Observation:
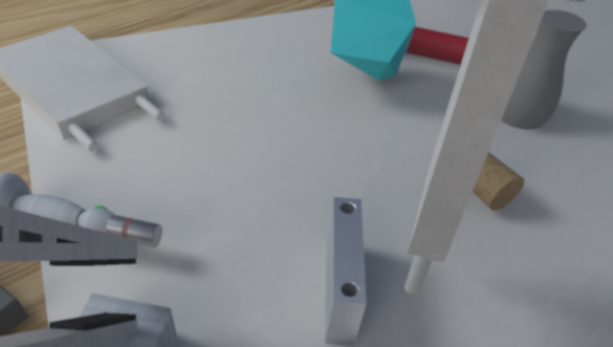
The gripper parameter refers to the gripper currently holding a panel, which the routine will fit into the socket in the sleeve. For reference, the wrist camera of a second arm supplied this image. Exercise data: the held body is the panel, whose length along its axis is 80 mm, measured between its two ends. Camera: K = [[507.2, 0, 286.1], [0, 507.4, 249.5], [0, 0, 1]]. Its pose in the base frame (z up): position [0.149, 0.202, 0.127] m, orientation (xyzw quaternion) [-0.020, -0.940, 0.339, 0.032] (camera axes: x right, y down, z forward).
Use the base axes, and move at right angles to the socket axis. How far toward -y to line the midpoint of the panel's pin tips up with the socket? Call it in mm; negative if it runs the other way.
4.4

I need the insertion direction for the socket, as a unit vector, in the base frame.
[0.00, 0.00, -1.00]

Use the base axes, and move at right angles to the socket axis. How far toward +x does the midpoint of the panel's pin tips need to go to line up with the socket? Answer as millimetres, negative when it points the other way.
18.7

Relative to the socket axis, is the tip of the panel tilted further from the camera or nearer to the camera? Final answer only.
nearer

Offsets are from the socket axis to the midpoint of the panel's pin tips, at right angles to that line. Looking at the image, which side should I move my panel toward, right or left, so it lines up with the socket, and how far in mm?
Left, 19.0 mm

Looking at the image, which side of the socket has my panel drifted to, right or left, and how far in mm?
Right, 19.0 mm

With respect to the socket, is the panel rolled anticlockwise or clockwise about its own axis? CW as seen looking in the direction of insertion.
clockwise

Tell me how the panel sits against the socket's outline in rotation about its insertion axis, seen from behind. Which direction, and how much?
Clockwise, 16 degrees

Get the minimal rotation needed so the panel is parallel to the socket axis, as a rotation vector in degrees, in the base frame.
[-6, 1, 0]

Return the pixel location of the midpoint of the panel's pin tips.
(420, 252)

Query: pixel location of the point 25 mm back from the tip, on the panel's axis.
(446, 176)

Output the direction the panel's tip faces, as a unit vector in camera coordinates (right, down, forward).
[-0.07, 0.72, 0.69]

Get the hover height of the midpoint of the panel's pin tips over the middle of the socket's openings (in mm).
2.1

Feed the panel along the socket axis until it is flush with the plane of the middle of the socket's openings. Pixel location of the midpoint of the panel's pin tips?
(418, 257)

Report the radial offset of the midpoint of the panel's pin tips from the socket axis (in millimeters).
19.3
